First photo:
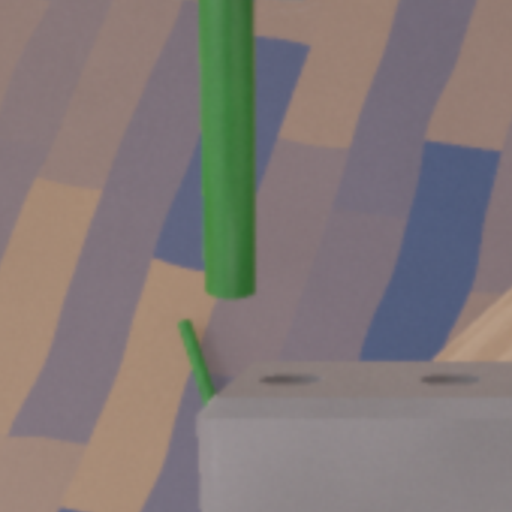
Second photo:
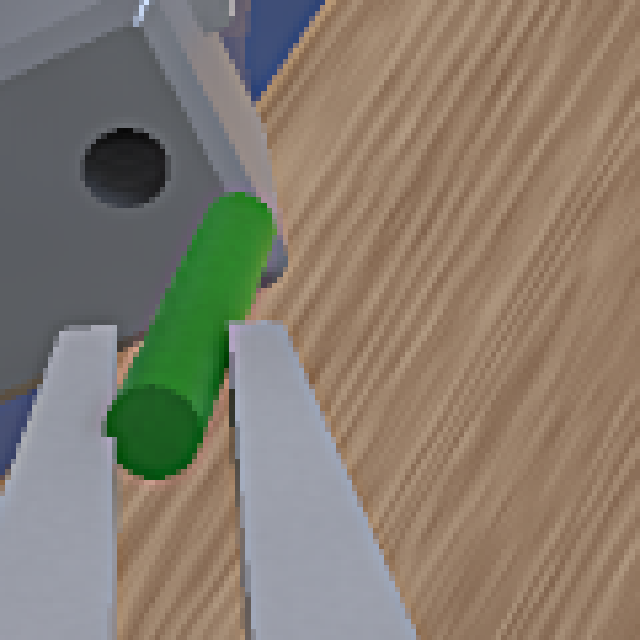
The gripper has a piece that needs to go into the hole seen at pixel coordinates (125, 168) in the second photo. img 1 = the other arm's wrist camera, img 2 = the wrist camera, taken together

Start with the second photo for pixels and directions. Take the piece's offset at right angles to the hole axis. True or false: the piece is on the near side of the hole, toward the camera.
False
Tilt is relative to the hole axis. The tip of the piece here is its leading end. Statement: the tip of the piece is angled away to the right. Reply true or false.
true
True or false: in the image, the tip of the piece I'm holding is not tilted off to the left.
True
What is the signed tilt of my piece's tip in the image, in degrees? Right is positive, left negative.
9°
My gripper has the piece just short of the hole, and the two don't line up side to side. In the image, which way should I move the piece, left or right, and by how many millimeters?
Left, 6.7 mm
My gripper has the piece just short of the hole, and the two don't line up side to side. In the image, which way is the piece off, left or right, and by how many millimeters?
Right, 6.7 mm
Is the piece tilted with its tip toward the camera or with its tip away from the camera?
It's tilted 12° with its tip away from the camera.
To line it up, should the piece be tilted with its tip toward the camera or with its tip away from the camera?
Tilt it 12° with its tip toward the camera.
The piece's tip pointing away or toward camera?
away
